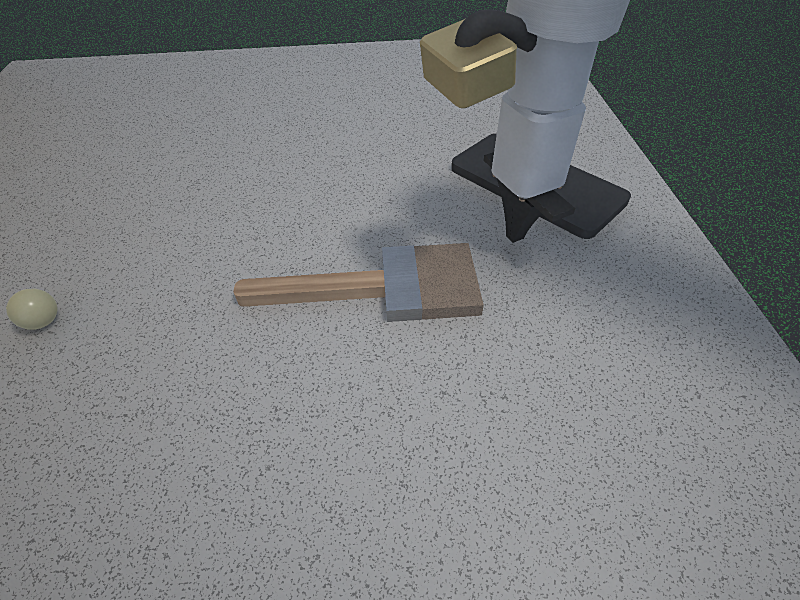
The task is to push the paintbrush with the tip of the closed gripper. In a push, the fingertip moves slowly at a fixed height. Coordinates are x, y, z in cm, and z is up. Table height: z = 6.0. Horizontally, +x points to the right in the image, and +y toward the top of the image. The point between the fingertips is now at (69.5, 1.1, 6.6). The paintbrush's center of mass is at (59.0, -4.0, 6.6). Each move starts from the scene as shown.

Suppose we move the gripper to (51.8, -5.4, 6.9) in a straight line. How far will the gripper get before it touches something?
About 3.7 cm

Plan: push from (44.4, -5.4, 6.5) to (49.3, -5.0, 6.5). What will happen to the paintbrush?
It slides along with almost no turn.

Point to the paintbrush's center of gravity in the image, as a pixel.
(389, 282)

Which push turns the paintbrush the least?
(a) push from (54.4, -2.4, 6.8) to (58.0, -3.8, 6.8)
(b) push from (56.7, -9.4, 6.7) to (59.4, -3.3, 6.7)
(b)

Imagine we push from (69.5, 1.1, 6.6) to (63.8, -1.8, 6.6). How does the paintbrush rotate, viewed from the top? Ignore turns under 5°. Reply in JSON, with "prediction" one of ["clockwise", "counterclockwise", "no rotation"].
{"prediction": "no rotation"}

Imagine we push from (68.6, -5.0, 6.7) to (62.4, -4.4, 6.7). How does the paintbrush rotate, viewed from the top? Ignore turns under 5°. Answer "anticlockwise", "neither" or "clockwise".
neither

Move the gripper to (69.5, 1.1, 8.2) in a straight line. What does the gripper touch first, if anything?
Nothing

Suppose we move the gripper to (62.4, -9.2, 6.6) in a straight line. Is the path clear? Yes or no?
No
